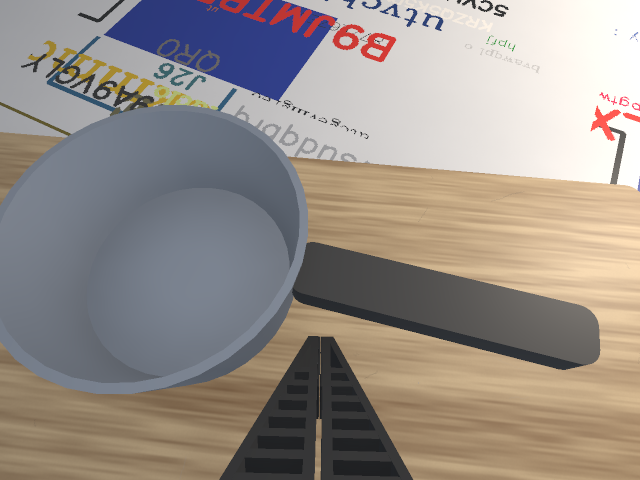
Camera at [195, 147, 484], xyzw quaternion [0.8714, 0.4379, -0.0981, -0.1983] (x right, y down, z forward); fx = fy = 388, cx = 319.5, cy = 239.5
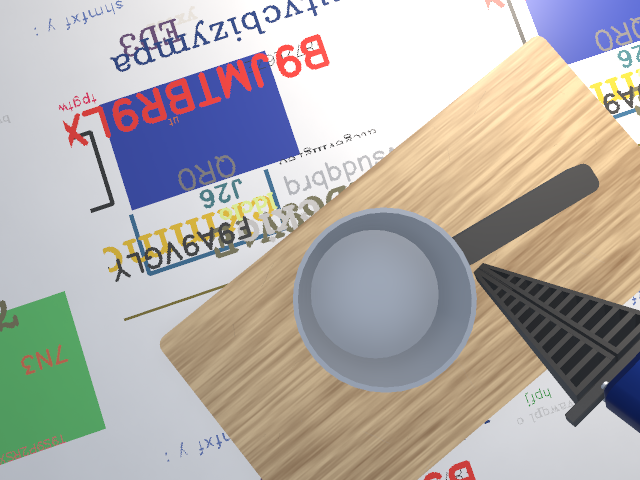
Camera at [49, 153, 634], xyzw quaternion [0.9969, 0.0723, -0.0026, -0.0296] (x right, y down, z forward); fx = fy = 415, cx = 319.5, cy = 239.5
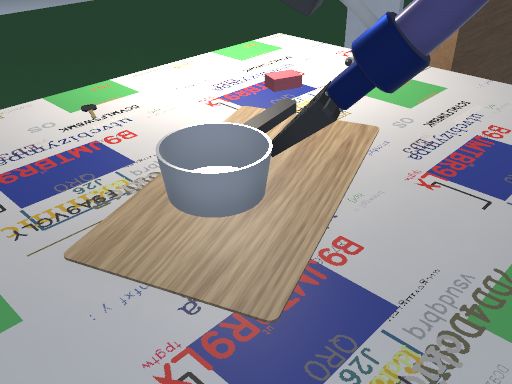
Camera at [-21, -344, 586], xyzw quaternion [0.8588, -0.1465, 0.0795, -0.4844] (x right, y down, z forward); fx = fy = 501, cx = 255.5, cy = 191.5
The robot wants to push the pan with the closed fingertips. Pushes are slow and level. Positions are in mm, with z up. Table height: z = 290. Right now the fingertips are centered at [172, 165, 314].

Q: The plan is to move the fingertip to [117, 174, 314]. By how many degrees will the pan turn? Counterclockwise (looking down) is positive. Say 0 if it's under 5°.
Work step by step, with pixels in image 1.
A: The push goes from [320, 351] to [267, 245].
In image 1, it goes mostly up.
The center of mass is at [193, 262].
The push's line passes right of the center of mass.
Pushing up, right of the center of mass, turns it counterclockwise.
Answer: 16
